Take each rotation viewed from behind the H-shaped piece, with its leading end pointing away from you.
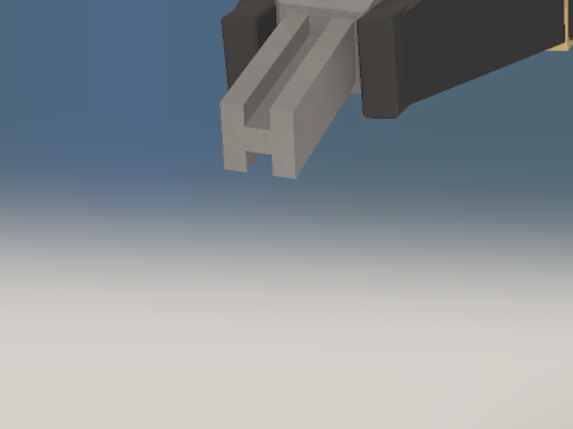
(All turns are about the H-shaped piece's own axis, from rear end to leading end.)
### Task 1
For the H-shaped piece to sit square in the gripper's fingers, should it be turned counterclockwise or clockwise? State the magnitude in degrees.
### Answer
Clockwise, 6°

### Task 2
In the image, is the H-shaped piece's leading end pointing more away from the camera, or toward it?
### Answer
Toward

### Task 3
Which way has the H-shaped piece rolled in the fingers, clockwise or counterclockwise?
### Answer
Counterclockwise
